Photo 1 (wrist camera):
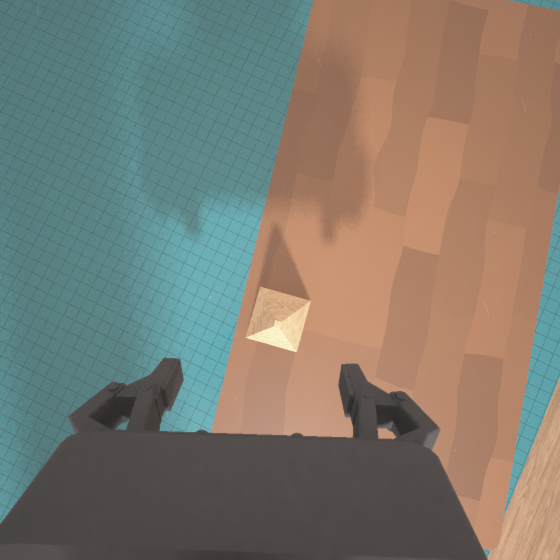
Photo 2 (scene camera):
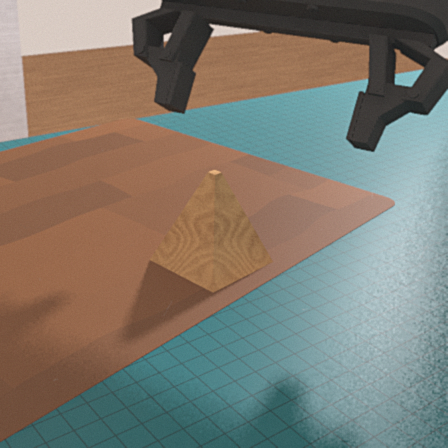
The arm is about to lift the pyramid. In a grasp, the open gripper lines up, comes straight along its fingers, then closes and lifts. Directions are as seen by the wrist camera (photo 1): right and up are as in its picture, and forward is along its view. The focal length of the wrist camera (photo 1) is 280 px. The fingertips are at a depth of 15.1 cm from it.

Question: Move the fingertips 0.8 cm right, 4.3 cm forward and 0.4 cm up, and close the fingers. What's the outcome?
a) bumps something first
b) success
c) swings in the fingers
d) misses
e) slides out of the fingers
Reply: e

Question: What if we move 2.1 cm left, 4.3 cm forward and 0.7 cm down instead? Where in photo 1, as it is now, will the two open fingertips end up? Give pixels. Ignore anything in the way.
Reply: (174, 359) and (296, 363)

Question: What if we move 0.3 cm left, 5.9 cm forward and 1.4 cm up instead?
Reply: (205, 325) and (318, 329)

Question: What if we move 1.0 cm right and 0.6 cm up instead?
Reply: (201, 357) and (358, 362)

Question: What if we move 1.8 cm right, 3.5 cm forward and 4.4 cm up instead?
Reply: (227, 286) and (355, 290)

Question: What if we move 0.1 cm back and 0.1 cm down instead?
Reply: (181, 372) and (339, 377)

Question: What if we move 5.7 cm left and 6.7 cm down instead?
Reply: (76, 492) and (233, 498)

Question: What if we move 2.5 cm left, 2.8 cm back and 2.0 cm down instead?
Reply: (104, 433) and (296, 439)
